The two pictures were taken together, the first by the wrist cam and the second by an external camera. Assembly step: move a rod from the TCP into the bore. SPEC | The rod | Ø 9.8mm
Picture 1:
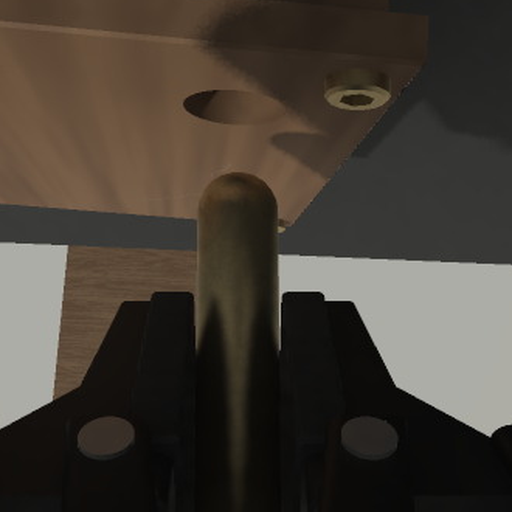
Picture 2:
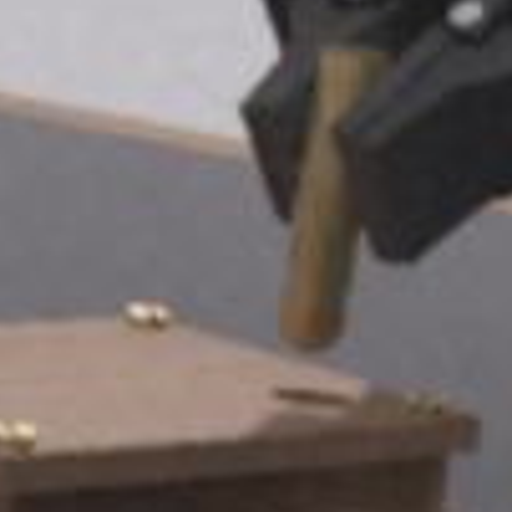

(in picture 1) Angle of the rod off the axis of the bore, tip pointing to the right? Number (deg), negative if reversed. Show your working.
Tip at (237, 173)
30 mm back along its center line: (237, 426)
If it were straight, that would be at (220, 426)
The difference has a component of 17.3 px to the right
At about 8.64 px/mm, that's 17.3 / 8.64 = 2.0 mm
Its tail end leans asin(2.0 / 30) = 4° that way, so its tip points to the left
Answer: -4

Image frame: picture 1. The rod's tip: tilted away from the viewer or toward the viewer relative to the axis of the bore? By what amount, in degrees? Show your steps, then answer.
If it were straight, the rod would be seen about 76° from end-on
It's seen about 76° from end-on
Its tail end leans 76 - 76 = 0°
Answer: 0 deg

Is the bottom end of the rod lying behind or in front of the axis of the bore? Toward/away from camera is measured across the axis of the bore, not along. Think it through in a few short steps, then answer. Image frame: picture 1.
Picture 1: tip at (237, 173), bore at (234, 108)
Picture 2: tip at (306, 352), bore at (312, 397)
Let g be the gap along the axis, d the offset away from picture 1's camera, and s the offset to the right in picture 1
s ≈ 0.9 mm
In picture 1 it looks 7.7 mm out along the axis: 0.94 g + 0.33 d = 7.7
In picture 2 it looks -1.5 mm across the axis (right is positive): -0.67 d + 0.74 s = -1.5
Solving: g = 7.1 mm, d = 3.2 mm
Answer: Behind
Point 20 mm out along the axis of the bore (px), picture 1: (222, 276)
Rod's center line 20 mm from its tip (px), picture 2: (328, 216)
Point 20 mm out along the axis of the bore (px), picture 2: (327, 260)
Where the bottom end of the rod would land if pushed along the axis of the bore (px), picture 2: (301, 400)
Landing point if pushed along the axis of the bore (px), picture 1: (241, 118)

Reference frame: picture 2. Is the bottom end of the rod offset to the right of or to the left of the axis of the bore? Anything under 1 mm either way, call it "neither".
Left

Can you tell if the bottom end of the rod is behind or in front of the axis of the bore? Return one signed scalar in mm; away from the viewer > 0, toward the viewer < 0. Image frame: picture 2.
-3.1

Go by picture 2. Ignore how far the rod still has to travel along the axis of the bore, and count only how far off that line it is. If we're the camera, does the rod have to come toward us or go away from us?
away from us
